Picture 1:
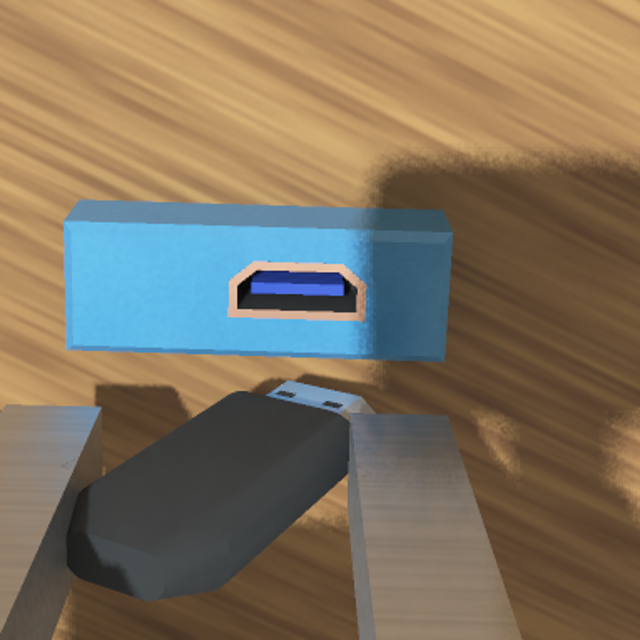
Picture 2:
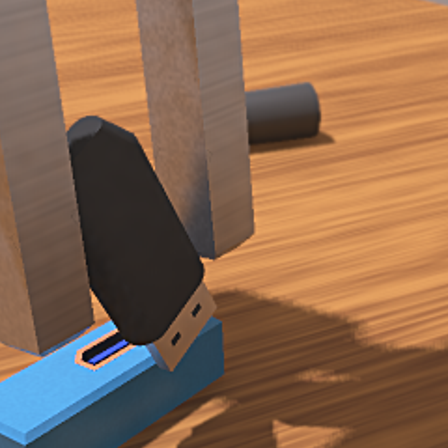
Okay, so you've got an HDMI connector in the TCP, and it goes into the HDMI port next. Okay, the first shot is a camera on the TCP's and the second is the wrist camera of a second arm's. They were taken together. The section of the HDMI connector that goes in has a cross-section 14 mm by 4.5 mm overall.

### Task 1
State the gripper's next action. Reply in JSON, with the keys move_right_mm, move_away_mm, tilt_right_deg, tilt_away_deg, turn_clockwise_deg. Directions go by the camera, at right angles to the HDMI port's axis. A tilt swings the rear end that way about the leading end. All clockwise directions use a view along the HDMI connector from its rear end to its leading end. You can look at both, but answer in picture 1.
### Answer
{"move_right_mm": -3.0, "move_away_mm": -13.3, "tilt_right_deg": 27, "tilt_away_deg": 2, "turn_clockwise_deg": 1}
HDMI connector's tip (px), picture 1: (324, 404)
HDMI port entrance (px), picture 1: (297, 291)
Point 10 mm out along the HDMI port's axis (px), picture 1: (297, 318)
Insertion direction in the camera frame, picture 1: [0.03, -0.27, 0.96]
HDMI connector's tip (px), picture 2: (184, 336)
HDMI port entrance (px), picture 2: (113, 344)
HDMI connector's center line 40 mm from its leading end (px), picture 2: (82, 163)
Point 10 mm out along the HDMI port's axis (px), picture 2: (108, 292)
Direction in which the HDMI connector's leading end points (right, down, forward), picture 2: [0.32, 0.61, 0.73]
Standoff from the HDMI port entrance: 3.9 mm
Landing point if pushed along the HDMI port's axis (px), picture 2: (186, 356)
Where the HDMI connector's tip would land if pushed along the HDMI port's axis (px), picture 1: (324, 392)
